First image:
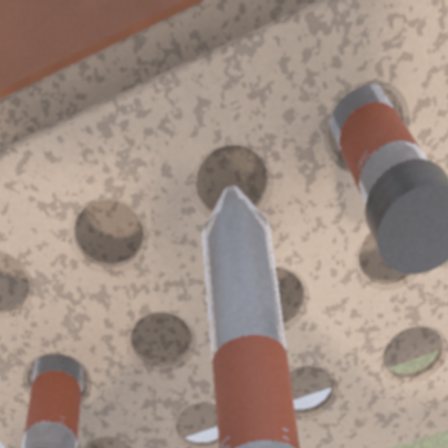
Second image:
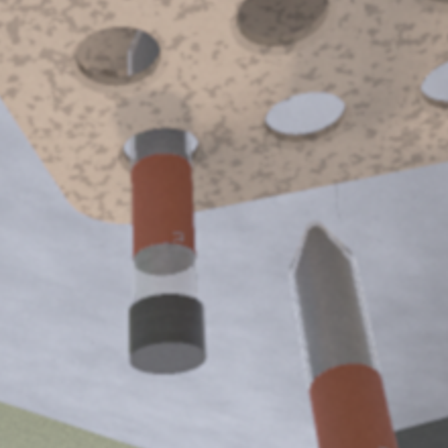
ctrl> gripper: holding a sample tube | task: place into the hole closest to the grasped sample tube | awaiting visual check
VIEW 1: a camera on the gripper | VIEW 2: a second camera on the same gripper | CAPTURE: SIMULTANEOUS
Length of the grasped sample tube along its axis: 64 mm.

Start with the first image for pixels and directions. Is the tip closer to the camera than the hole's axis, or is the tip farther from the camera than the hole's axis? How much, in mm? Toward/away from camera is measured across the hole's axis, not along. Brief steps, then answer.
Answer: The first image: tip at (231, 192), hole at (232, 185)
The second image: tip at (313, 226), hole at (305, 122)
Let g be the gap along the axis, d the offset away from the first image's camera, and s the offset to the right in the first image
s ≈ -0.3 mm
In the first image it looks 0.9 mm out along the axis: 0.39 g + 0.92 d = 0.9
In the second image it looks 15.1 mm out along the axis: 0.81 g - 0.58 d - 0.04 s = 15.1
Solving: g = 14.8 mm, d = -5.3 mm
Answer: closer, 5.3 mm
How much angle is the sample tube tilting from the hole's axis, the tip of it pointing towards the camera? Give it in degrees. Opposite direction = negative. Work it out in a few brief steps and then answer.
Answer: Tip at (231, 192)
30 mm back along its center line: (248, 353)
If it were straight, that would be at (252, 297)
The difference has a component of 58.3 px farther from the camera
At about 7.0 px/mm, that's 58.3 / 7.0 = 8.3 mm
Its back end leans asin(8.3 / 30) = 16° that way, so its tip points closer to the camera
Answer: 16
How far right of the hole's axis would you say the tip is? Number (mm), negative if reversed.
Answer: -0.3
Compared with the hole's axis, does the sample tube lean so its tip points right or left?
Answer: right
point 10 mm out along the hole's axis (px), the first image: (237, 212)
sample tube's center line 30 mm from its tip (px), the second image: (343, 379)
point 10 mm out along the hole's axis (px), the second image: (310, 180)
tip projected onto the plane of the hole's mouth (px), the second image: (307, 142)
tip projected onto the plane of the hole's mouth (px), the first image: (223, 153)
